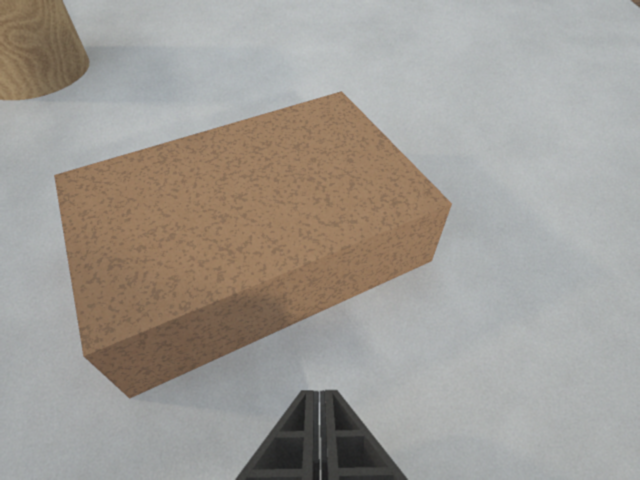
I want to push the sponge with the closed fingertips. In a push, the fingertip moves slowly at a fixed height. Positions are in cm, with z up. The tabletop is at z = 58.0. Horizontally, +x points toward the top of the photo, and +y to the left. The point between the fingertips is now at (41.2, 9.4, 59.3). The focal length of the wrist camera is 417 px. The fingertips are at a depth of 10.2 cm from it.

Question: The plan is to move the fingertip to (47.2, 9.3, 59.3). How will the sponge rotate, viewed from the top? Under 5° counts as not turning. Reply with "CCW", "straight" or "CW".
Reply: CCW

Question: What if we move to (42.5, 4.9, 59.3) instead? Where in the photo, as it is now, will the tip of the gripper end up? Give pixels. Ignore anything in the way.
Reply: (488, 366)
